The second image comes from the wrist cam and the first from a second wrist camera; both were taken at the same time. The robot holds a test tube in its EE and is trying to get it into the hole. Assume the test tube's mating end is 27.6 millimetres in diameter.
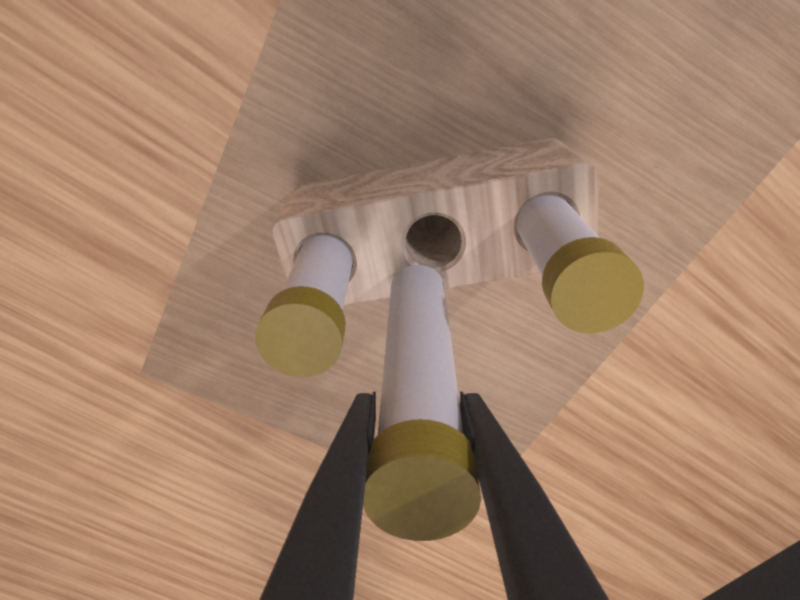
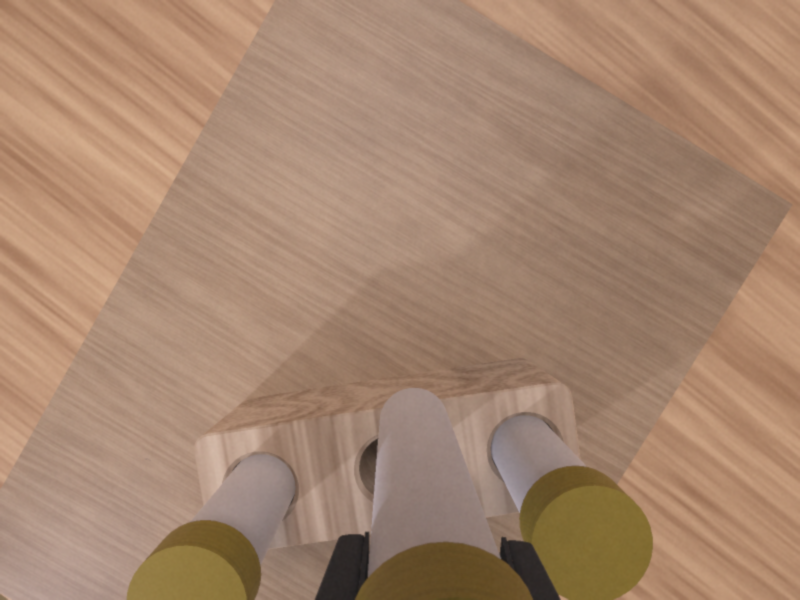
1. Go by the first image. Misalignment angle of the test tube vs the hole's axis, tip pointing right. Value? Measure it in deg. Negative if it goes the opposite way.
1

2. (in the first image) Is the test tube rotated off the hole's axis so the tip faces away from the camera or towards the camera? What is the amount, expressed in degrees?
1° away

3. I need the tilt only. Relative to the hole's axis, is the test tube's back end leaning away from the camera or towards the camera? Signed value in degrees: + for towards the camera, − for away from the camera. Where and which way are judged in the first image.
1

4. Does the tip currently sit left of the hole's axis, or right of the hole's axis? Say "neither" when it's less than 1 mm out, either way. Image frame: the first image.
Left

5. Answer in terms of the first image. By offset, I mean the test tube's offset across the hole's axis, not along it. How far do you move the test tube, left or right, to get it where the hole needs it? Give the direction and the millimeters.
10 mm right

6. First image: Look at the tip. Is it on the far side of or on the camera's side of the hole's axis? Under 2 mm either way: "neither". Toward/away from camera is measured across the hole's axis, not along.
Far side
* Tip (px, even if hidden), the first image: (417, 288)
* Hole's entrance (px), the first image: (433, 243)
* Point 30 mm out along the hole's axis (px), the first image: (437, 268)
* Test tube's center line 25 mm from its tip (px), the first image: (418, 312)
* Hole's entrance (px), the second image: (392, 469)
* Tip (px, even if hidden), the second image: (413, 420)
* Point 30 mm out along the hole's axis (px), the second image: (391, 501)
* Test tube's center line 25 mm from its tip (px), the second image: (416, 441)
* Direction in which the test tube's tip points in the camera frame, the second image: [-0.02, -0.07, 1.00]
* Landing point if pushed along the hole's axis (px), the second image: (413, 417)
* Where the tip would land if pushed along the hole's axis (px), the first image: (417, 284)
